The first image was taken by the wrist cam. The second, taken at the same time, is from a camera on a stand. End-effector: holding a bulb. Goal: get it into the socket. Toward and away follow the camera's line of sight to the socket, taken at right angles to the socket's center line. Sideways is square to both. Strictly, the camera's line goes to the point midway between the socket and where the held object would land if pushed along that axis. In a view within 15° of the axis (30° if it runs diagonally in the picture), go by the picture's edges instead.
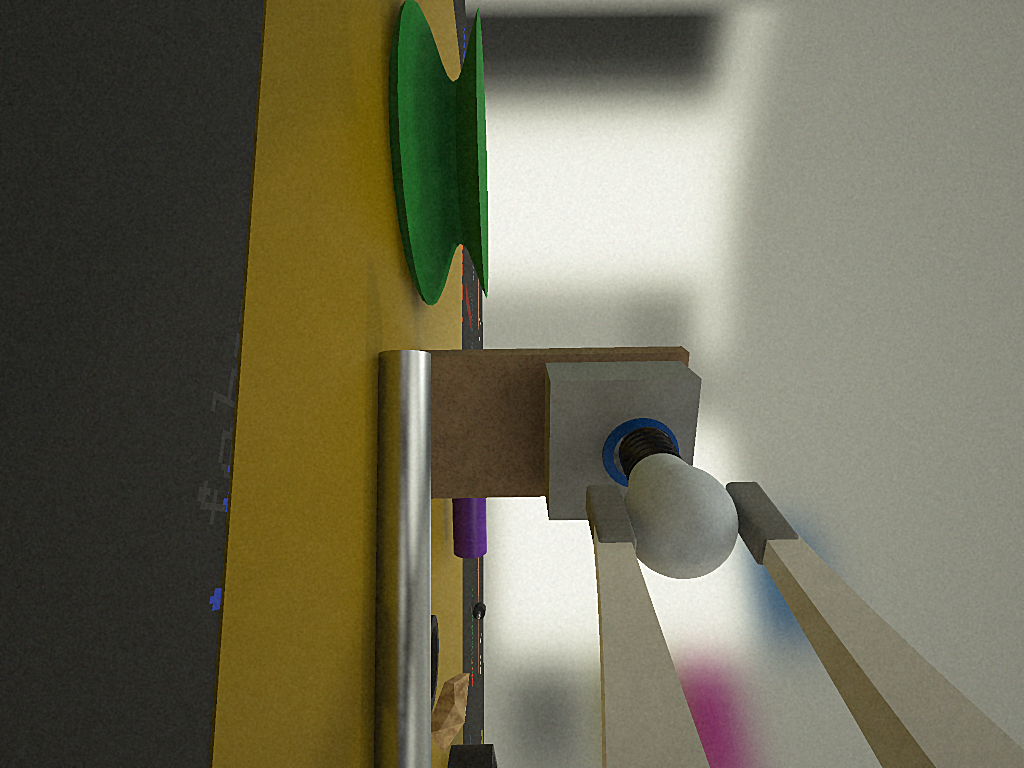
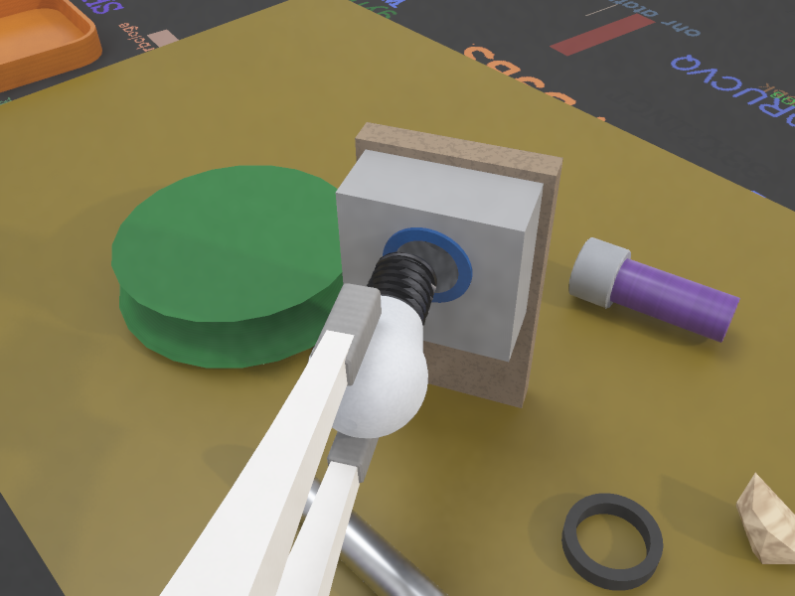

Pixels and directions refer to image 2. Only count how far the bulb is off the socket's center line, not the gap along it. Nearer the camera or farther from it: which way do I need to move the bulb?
Nearer the camera.
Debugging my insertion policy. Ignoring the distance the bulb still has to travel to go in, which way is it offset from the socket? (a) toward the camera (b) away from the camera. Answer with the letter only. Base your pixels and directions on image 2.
b
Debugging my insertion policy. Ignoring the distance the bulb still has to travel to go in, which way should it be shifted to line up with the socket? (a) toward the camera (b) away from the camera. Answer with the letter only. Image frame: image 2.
a
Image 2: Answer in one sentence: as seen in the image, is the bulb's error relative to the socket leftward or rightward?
Its error is leftward.
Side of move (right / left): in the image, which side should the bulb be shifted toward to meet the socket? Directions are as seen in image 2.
Right
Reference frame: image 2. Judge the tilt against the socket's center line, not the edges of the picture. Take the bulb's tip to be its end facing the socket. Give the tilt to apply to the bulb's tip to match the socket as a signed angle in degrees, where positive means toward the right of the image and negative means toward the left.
+5°
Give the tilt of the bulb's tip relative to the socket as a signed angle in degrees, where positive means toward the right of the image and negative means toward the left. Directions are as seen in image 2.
-5°
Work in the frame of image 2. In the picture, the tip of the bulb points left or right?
left
